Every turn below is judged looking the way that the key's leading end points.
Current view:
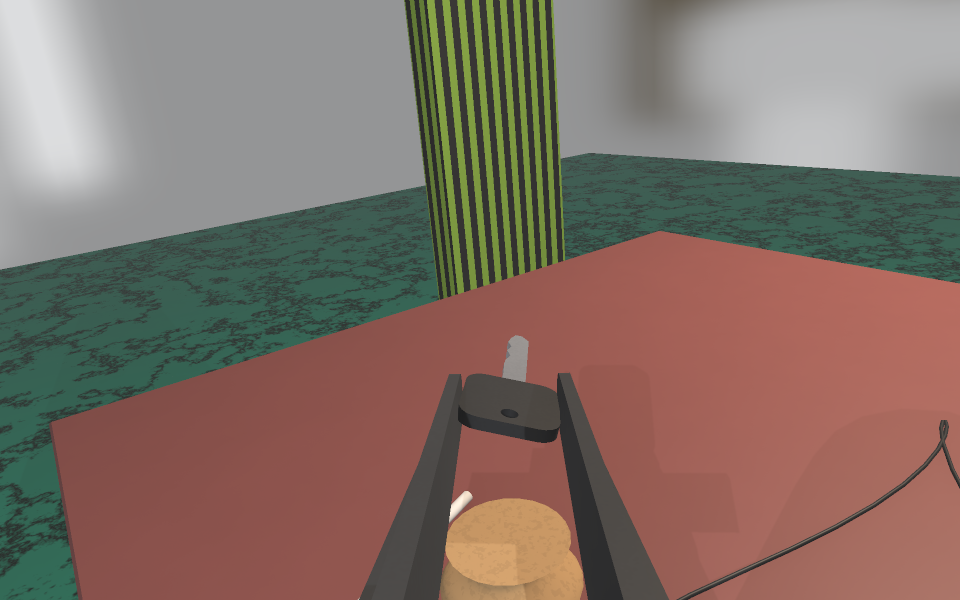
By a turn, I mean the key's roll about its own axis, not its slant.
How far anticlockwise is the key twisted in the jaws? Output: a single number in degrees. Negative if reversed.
-11.6
